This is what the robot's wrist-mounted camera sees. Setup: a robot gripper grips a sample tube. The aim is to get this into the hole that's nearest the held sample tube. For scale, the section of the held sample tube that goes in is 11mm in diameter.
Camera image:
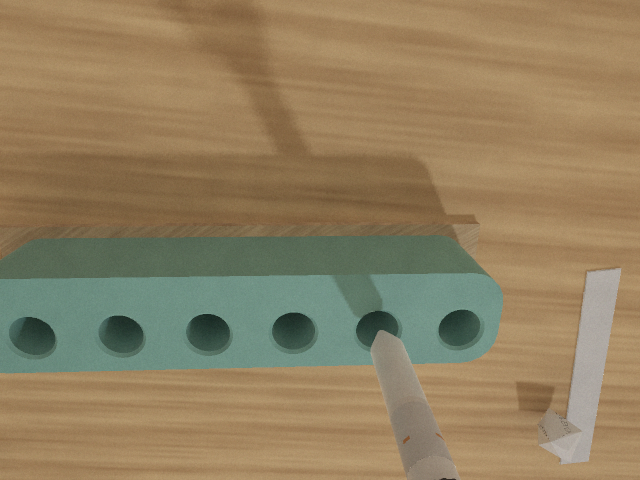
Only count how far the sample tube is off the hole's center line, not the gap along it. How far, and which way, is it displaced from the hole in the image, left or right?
1 mm right
